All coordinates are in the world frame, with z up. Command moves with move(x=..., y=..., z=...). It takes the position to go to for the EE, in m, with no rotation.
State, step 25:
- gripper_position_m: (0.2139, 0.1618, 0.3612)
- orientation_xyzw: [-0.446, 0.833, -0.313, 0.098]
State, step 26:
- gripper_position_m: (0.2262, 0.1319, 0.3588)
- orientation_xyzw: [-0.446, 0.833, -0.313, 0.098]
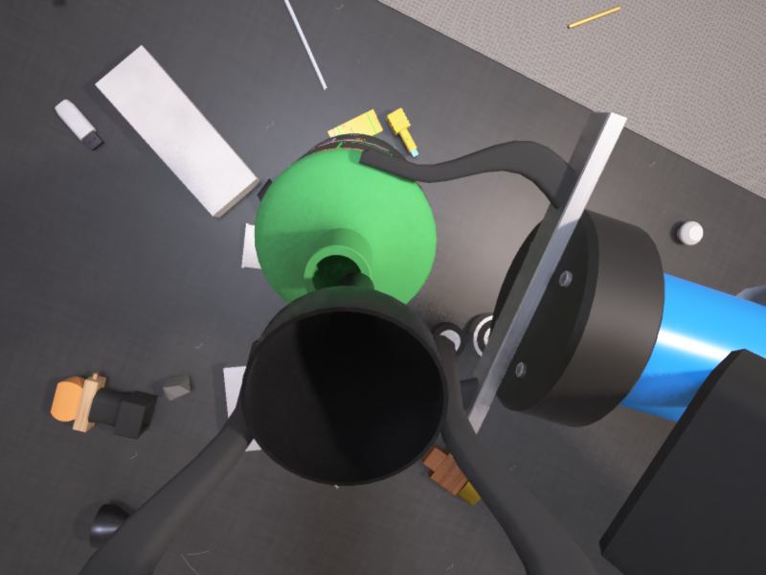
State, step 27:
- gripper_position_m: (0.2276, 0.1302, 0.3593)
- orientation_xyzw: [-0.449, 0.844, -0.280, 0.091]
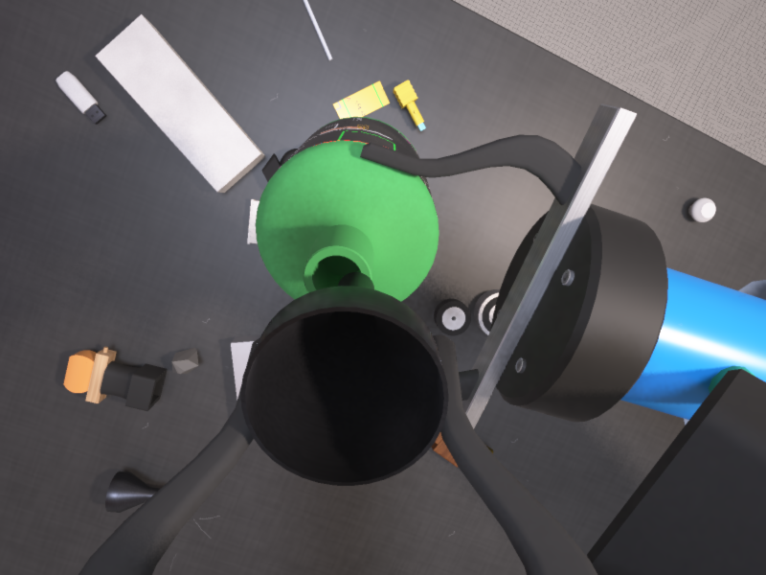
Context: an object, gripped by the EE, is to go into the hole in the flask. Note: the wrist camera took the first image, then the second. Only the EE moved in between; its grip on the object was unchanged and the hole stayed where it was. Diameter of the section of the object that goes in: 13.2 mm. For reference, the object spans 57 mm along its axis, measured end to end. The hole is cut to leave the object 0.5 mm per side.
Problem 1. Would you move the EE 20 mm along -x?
move(x=0.2076, y=0.1302, z=0.3593)
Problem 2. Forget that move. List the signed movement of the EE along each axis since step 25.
(0.0137, -0.0316, -0.0019)
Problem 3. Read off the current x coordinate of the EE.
0.2276 m
